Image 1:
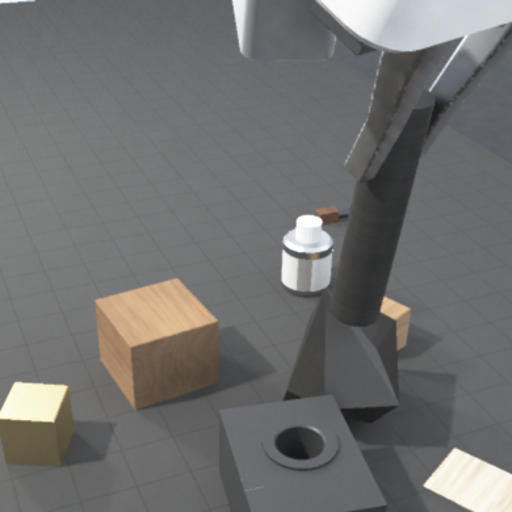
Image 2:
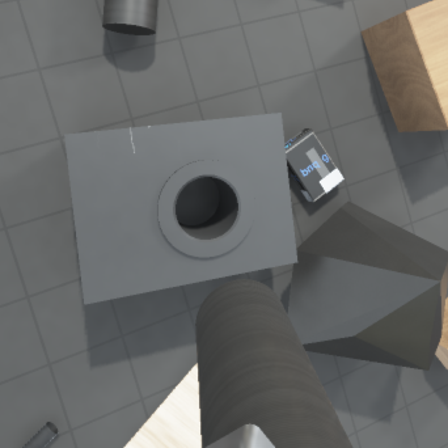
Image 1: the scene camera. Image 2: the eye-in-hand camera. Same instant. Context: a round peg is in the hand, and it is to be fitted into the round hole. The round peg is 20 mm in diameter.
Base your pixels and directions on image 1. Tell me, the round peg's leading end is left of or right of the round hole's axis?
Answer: Right

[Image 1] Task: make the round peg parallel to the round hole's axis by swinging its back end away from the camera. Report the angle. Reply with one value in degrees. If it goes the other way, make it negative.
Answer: 6

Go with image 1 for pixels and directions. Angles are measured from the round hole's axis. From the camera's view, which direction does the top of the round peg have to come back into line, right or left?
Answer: Left
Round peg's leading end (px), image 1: (354, 310)
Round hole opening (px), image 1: (300, 441)
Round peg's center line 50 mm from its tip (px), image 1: (379, 205)
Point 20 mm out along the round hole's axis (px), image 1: (302, 407)
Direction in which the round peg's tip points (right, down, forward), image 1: [-0.10, 0.76, 0.64]
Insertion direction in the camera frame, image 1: [-0.02, 0.83, 0.55]
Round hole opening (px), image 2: (207, 208)
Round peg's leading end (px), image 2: (241, 323)
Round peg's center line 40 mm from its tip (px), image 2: (267, 424)
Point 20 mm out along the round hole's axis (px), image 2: (218, 215)
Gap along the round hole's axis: 72.4 mm
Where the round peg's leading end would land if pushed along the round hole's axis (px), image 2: (194, 259)
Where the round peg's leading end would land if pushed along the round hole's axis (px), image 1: (340, 445)
